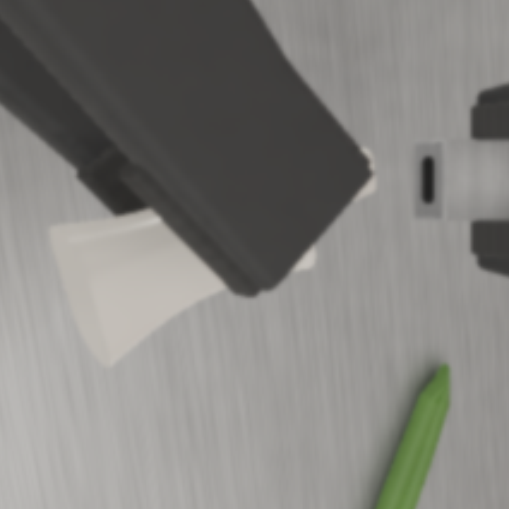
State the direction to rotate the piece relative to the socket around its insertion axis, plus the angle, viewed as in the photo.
counterclockwise, 22°
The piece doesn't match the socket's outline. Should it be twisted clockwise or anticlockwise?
anticlockwise
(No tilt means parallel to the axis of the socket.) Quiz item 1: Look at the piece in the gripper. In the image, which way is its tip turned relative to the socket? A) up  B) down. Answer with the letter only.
A
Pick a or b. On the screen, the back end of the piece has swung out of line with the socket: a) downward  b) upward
a
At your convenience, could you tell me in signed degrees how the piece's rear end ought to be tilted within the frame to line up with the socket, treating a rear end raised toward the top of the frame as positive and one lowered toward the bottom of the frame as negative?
+21°
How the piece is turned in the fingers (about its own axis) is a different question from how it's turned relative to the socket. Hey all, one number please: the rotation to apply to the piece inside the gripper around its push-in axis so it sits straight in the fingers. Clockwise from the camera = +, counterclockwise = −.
-22°
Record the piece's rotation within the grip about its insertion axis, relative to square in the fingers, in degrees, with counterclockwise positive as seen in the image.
-22°
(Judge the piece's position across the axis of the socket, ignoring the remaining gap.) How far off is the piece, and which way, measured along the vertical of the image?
1.4 mm toward the top
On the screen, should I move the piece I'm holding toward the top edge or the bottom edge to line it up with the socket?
bottom
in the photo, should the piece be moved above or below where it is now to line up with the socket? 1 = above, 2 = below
2
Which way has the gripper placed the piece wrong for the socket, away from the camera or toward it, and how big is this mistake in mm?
Toward the camera, 1.1 mm.
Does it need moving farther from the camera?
Yes.
